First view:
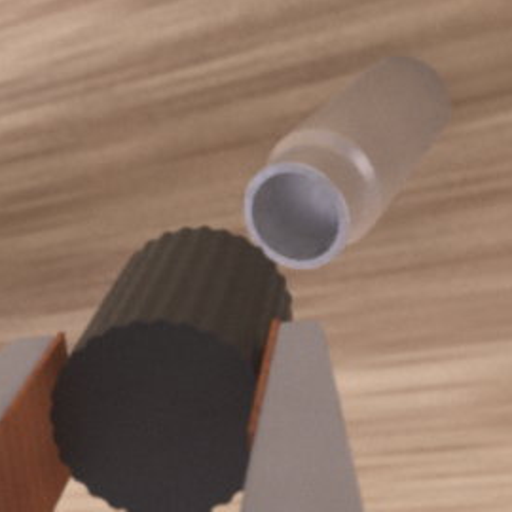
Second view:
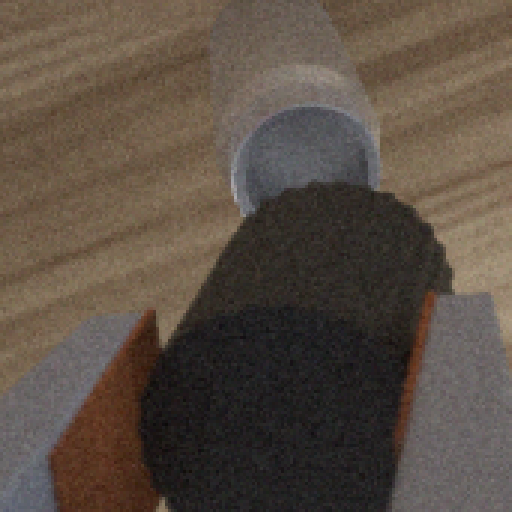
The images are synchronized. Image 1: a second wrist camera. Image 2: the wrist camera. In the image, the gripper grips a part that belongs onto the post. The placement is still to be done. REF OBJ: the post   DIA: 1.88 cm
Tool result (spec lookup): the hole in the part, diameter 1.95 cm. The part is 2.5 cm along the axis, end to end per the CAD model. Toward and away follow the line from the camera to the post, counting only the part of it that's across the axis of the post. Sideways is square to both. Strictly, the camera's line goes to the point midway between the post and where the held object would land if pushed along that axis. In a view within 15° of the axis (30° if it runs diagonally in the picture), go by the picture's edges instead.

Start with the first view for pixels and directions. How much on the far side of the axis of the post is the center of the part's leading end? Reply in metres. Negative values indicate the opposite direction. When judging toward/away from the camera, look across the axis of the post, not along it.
-0.0002
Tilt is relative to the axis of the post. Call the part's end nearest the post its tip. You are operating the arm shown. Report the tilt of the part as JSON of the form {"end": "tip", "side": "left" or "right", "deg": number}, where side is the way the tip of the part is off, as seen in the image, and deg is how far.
{"end": "tip", "side": "left", "deg": 11.4}
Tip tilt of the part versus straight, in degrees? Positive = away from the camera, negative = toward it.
+12.6°
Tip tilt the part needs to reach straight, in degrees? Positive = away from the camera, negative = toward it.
-12.6°
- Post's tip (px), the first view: (294, 217)
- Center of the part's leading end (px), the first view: (203, 310)
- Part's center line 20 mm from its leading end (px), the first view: (170, 397)
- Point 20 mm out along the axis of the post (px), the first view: (242, 271)
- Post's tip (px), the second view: (307, 175)
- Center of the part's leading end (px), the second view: (337, 289)
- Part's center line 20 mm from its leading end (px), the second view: (294, 404)
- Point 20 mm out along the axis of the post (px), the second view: (324, 238)
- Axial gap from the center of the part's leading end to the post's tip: 0.0321 m
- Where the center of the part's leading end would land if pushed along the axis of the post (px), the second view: (308, 178)
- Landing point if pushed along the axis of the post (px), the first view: (294, 215)
